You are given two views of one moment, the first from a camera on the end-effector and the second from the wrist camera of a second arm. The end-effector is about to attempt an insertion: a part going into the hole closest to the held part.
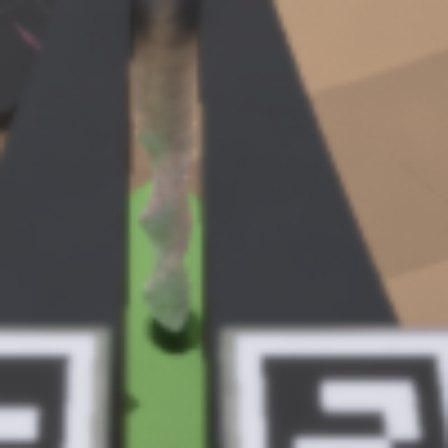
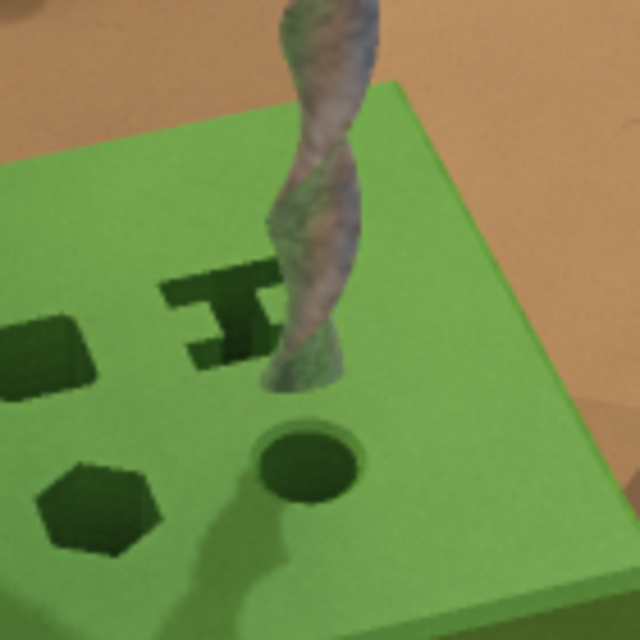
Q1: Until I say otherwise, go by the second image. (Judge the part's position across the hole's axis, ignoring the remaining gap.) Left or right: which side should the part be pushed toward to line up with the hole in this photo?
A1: right

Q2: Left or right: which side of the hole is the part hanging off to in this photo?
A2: left

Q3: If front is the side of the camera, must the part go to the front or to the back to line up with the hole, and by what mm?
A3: To the front, 2.2 mm.

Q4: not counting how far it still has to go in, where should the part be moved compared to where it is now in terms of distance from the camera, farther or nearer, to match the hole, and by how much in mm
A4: nearer, 2.2 mm
